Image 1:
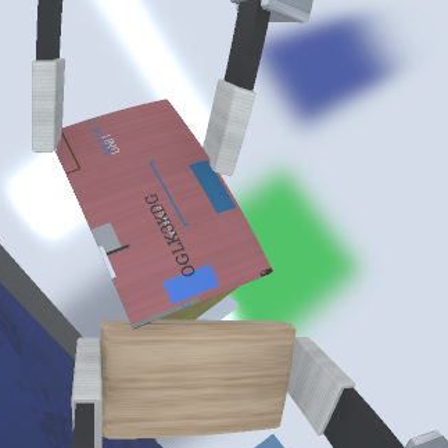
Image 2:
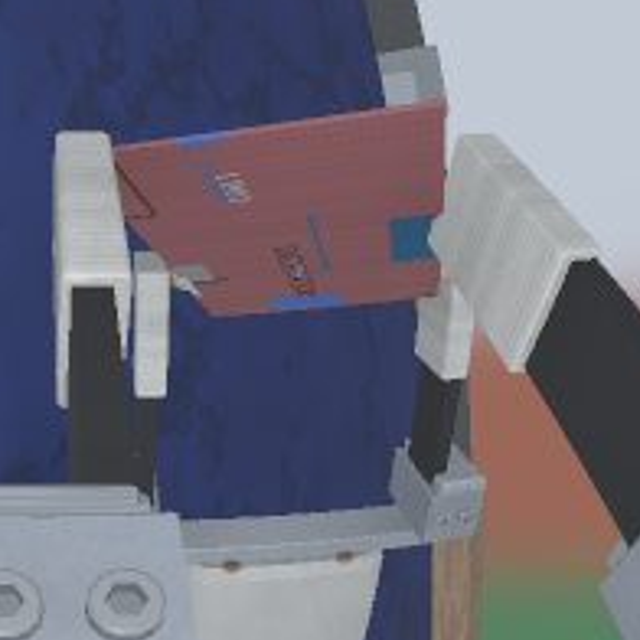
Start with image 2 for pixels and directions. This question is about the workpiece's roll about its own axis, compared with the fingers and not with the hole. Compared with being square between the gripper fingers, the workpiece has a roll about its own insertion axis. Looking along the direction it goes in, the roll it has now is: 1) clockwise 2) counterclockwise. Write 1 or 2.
1
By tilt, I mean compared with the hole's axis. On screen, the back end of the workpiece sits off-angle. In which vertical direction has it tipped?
Up
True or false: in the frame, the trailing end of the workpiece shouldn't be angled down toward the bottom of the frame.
False
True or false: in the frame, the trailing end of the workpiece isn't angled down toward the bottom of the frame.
True
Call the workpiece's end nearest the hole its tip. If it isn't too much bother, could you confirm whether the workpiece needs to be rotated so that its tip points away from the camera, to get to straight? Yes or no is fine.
No
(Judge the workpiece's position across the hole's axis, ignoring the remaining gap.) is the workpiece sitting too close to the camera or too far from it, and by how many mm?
too far from the camera, 1.1 mm
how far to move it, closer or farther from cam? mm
closer, 1.1 mm
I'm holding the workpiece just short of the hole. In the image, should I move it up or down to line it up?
up
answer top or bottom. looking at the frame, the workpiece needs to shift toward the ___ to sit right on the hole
top
